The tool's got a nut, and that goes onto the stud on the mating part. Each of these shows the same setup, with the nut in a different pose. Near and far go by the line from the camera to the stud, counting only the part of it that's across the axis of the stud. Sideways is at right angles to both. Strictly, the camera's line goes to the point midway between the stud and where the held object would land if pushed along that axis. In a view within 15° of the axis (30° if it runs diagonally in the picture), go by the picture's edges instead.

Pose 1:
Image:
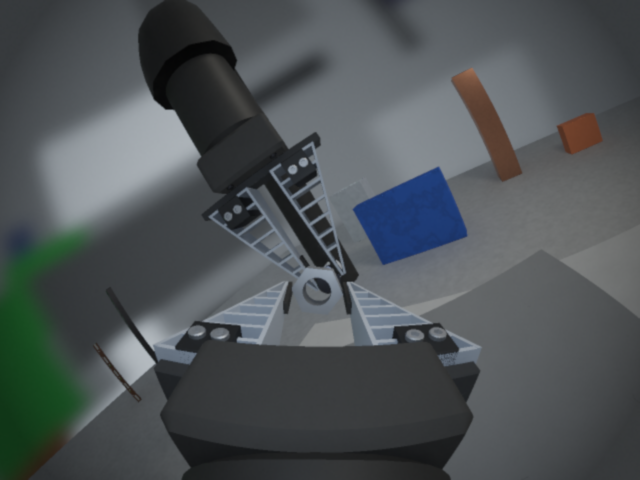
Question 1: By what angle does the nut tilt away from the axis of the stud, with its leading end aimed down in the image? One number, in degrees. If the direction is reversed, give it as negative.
0
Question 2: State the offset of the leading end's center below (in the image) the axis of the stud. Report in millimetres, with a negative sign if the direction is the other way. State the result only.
2.0
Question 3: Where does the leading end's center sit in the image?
(318, 287)
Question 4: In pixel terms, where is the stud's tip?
(328, 282)
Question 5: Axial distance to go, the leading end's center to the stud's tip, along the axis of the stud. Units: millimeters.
Hard to tell when looking along the axis: roughly 0 to 15 mm. A side view would help.

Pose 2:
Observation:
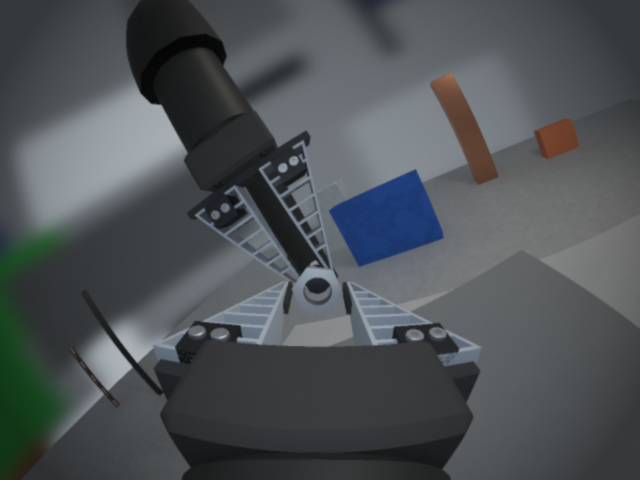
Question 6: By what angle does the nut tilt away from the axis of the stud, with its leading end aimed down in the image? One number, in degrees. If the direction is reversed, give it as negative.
1
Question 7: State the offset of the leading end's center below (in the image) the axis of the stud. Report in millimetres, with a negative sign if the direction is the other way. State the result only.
2.4
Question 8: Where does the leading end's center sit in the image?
(317, 288)
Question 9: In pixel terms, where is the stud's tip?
(317, 282)
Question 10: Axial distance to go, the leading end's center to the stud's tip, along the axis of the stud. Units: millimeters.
Hard to tell when looking along the axis: roughly 0 to 13 mm. A side view would help.

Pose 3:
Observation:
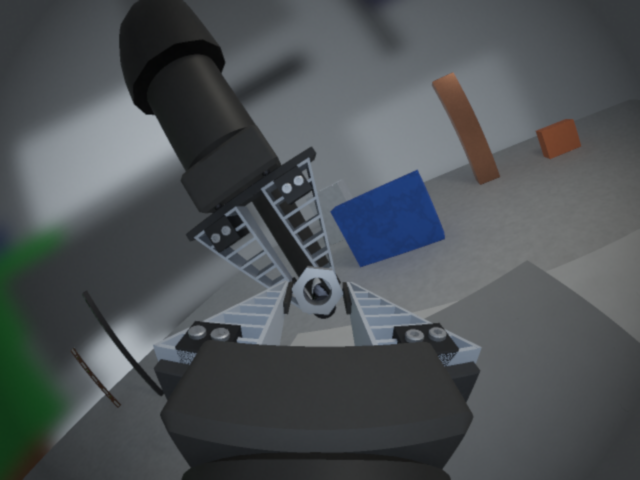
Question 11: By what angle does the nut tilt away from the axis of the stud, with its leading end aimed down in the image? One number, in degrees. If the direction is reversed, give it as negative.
0
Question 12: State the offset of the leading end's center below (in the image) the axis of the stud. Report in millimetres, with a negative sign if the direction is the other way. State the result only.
-12.6
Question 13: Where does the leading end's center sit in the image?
(317, 287)
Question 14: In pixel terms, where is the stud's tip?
(323, 307)
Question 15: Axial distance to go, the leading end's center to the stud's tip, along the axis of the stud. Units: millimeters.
Hard to tell when looking along the axis: roughly 0 to 5 mm. A side view would help.

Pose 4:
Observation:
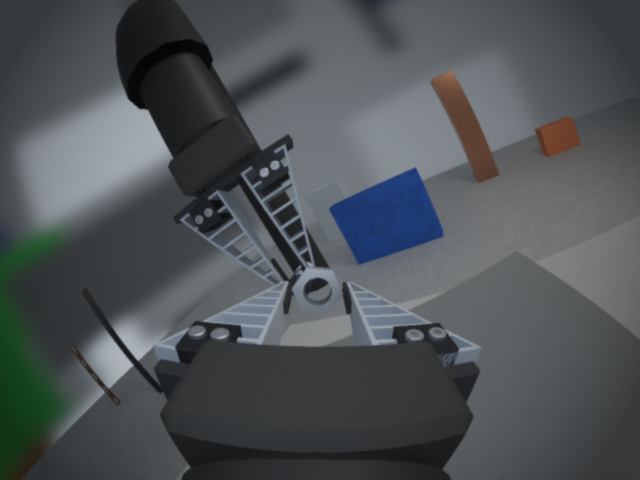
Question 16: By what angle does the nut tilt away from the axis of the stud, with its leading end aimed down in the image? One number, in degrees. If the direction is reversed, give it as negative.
0
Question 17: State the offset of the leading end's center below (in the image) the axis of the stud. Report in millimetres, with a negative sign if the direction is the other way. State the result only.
-0.5
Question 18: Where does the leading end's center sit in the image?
(317, 287)
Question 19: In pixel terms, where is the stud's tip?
(299, 286)
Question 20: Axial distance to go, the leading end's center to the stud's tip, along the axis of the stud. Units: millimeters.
Hard to tell when looking along the axis: roughly 0 to 13 mm. A side view would help.

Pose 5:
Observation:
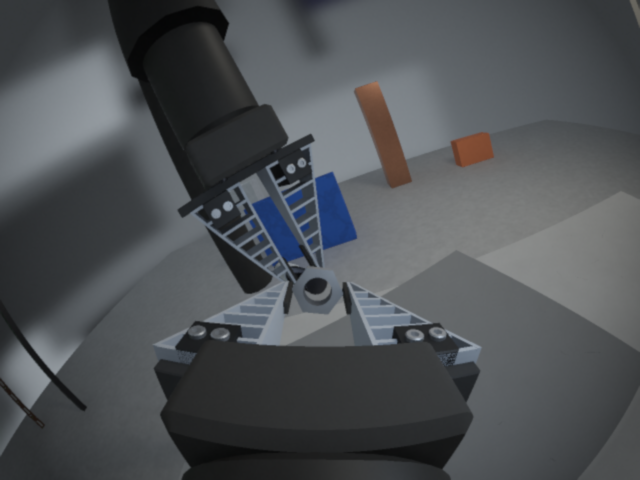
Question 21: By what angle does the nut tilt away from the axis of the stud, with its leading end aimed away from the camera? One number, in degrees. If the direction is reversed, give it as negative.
19
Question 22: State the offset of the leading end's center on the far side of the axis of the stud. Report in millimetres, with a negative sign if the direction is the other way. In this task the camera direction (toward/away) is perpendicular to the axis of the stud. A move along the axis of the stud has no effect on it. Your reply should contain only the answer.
-3.3
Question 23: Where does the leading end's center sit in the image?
(317, 287)
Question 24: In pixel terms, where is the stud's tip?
(316, 283)
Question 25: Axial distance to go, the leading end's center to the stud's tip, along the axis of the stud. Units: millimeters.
11.9 mm

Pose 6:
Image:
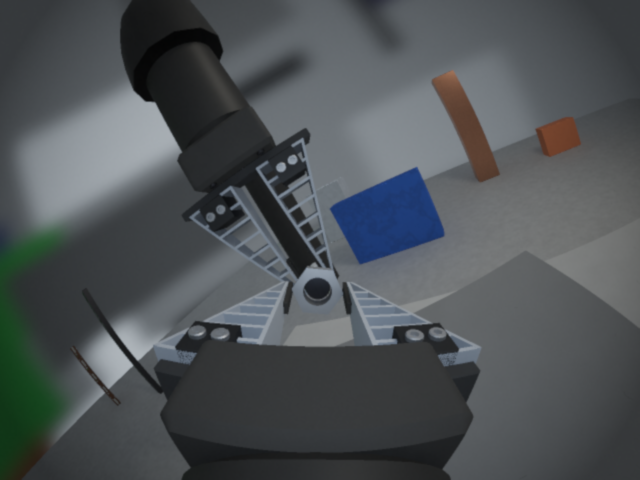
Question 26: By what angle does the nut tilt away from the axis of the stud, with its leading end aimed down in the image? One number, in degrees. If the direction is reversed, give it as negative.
0
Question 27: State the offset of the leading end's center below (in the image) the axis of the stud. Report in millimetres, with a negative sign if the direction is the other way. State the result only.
0.1
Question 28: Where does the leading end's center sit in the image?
(317, 287)
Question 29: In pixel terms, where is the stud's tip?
(317, 287)
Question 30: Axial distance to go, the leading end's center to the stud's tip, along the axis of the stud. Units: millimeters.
Hard to tell when looking along the axis: roughly 0 to 5 mm. A side view would help.

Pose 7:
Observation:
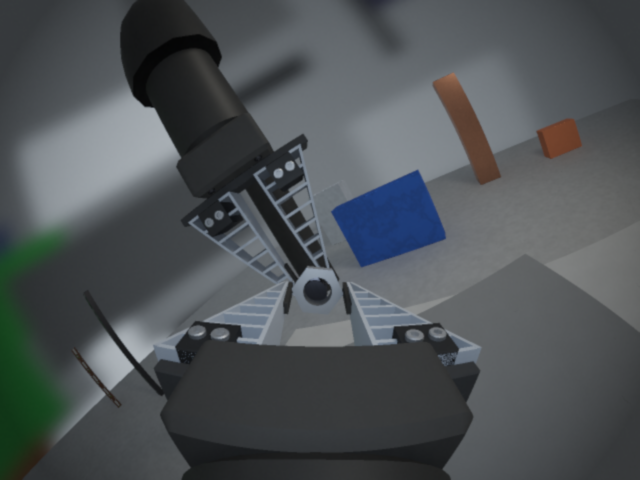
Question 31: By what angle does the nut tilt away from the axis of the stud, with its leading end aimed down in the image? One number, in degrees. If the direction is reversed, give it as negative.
-1
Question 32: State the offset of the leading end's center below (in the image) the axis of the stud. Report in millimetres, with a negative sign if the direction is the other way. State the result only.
-3.1
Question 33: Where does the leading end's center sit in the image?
(317, 287)
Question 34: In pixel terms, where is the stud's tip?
(315, 292)
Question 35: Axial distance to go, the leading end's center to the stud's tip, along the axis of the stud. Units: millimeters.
Hard to tell when looking along the axis: roughly 0 to 6 mm. A side view would help.
